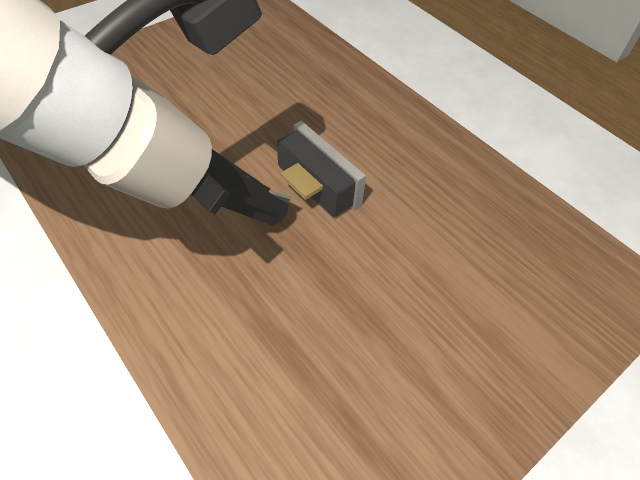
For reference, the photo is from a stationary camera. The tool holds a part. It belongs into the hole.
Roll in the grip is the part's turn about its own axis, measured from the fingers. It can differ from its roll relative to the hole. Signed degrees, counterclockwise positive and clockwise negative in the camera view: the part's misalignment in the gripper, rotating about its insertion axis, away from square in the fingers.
24°
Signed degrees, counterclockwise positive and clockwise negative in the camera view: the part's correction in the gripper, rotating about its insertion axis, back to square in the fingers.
-24°
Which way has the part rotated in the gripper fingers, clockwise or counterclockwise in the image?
Counterclockwise
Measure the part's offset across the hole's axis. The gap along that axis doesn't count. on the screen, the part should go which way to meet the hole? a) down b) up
b
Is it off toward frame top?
No
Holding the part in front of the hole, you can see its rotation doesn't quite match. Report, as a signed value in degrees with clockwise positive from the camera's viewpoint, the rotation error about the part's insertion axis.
-31 degrees
